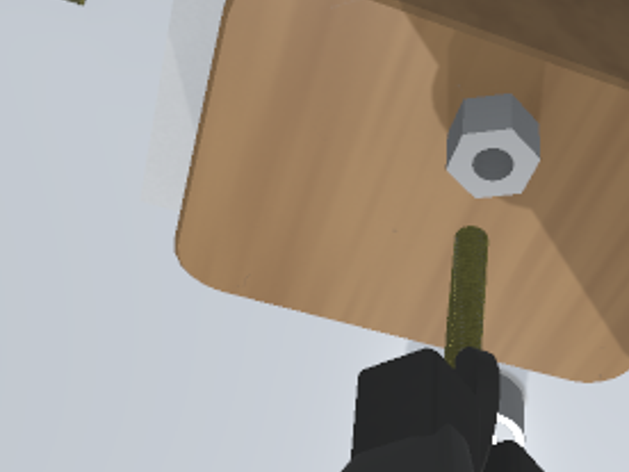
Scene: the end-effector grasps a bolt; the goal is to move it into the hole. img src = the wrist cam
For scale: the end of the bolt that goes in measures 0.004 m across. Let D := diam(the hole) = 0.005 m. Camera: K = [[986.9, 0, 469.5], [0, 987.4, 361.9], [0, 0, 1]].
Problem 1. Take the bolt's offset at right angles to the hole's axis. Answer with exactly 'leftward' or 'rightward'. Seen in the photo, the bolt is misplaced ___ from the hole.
leftward
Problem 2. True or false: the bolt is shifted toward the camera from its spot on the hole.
False
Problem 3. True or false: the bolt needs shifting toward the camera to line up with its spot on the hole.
True
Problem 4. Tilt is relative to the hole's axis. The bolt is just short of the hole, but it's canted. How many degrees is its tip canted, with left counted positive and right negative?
-2°
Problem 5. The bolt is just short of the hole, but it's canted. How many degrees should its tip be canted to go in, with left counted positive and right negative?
+2°
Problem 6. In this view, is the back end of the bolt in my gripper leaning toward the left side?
Yes
